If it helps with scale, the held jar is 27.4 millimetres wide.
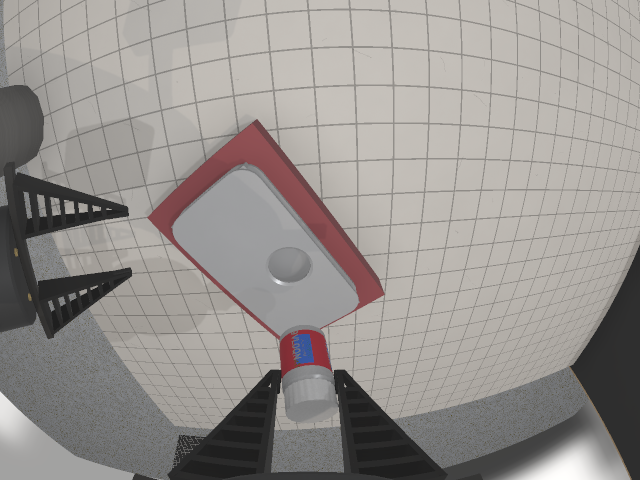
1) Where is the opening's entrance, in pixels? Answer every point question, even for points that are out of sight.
(289, 267)

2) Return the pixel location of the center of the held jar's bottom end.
(302, 338)

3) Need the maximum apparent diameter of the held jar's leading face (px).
39 px

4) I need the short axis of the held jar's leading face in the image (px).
25 px

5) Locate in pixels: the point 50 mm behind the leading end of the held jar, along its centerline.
(312, 411)

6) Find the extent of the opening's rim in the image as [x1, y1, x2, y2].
[268, 249, 310, 284]

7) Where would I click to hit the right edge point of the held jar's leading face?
(321, 336)

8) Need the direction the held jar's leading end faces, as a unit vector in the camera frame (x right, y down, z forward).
[-0.11, -0.51, 0.85]

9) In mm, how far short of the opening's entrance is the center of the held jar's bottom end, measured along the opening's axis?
55.8 mm

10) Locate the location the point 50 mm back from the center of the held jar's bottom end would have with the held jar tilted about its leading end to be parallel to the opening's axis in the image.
(304, 412)

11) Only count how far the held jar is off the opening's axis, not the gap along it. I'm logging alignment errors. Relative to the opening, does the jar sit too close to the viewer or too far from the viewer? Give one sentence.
It sits too far from the viewer.

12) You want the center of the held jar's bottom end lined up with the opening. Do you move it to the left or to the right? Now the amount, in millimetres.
Left, 7.9 mm

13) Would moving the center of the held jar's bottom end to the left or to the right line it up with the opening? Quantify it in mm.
Left, 7.9 mm

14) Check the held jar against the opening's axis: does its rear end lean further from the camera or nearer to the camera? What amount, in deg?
0 degrees

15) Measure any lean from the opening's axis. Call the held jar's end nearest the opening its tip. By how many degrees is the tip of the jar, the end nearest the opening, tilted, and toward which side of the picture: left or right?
4° to the left

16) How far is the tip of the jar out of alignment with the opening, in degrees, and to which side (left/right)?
4 degrees, left
